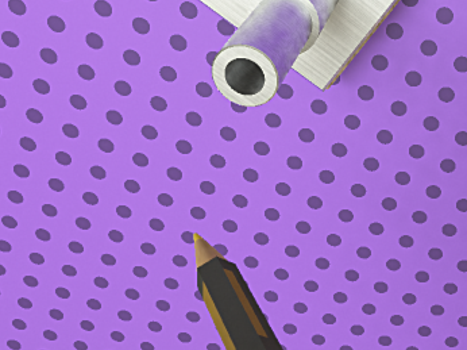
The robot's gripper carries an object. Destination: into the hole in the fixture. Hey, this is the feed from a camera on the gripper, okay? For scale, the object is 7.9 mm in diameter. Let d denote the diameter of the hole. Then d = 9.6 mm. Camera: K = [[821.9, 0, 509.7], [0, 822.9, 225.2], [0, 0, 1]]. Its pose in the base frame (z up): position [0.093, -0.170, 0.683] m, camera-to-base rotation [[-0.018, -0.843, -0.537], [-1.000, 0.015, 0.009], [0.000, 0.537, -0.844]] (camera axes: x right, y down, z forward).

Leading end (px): (195, 234)
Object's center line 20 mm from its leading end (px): (219, 280)
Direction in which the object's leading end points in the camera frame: [-0.51, -0.42, 0.75]
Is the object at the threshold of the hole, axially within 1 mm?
No
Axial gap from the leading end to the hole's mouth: 45.2 mm
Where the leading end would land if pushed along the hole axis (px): (254, 135)
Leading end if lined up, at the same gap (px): (181, 166)
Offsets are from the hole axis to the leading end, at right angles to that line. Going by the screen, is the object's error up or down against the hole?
The error is down on the screen.
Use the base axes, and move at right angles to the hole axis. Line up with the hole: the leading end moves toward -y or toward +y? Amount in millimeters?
0.6 mm -y
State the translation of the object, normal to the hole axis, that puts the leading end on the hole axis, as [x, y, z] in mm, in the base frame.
[15.5, -0.6, 0.0]
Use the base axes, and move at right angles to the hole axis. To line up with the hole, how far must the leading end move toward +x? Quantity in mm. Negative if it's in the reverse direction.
15.5
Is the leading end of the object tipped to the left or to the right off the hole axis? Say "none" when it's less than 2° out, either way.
Left
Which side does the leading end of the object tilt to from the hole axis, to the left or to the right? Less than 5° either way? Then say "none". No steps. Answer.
Left
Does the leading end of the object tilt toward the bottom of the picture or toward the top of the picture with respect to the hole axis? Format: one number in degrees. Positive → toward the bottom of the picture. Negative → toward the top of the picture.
3.0
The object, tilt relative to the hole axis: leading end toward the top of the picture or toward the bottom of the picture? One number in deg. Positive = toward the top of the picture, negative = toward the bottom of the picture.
-3.0
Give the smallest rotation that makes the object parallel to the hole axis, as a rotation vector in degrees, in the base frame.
[-30, -3, 0]
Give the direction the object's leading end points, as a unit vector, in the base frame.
[-0.04, 0.51, -0.86]
